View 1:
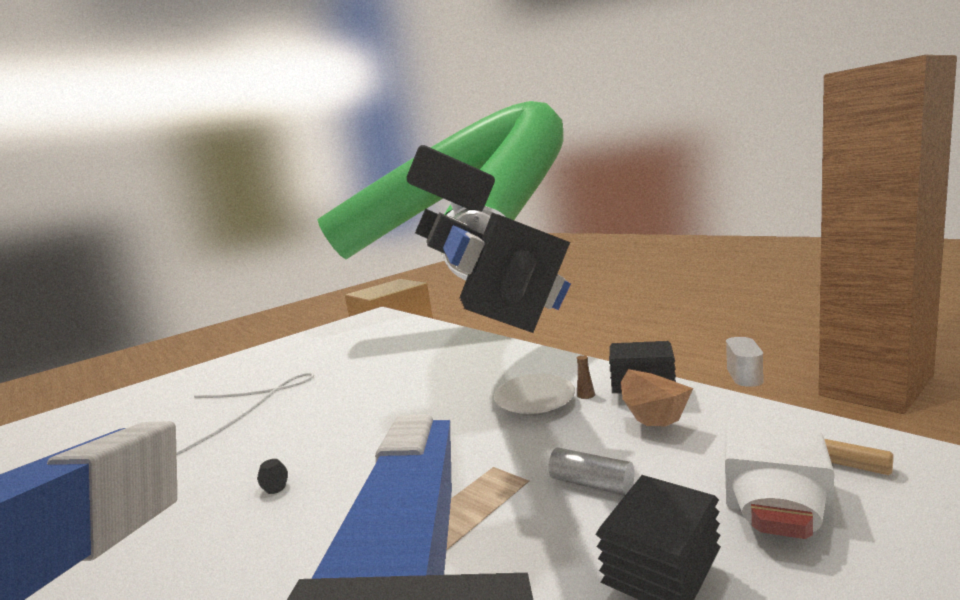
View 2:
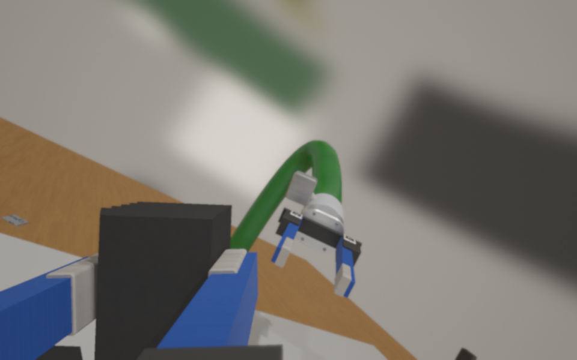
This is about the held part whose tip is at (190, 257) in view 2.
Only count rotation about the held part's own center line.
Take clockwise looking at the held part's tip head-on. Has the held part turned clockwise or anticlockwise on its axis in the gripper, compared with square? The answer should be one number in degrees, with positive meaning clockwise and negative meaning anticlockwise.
-4

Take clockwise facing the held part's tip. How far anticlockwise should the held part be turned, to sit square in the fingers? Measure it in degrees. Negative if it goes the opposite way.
-4
